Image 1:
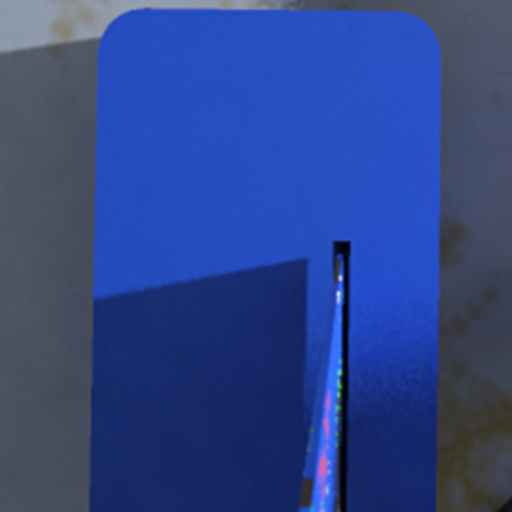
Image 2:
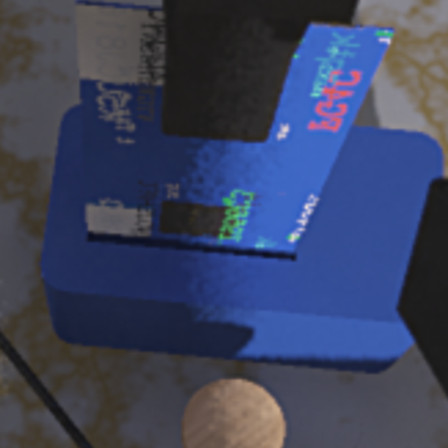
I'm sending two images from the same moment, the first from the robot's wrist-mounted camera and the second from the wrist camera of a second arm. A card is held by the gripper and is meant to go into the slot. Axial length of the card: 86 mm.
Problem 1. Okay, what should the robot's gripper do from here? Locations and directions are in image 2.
It's lined up and straight, so slide it straight in.
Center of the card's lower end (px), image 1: (337, 420)
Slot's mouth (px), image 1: (339, 408)
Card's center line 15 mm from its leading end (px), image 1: (334, 459)
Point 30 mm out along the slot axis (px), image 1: (331, 494)
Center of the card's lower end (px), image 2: (190, 239)
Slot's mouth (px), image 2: (191, 245)
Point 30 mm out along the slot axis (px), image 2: (201, 189)
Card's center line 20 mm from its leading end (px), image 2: (197, 203)
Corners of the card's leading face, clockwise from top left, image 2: (93, 228), (287, 247), (287, 250), (92, 231)
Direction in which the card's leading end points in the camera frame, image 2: [-0.01, 0.29, 0.96]
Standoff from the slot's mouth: 3.2 mm
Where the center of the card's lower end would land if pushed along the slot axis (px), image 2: (189, 245)
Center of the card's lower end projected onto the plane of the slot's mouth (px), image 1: (338, 412)

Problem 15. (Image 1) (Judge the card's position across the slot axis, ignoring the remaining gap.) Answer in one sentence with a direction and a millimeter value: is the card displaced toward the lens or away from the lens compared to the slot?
It is displaced 0.7 mm away from the lens.

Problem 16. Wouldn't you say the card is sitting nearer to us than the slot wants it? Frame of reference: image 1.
No

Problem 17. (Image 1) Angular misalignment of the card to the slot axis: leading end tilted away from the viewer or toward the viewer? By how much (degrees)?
Away, 1°
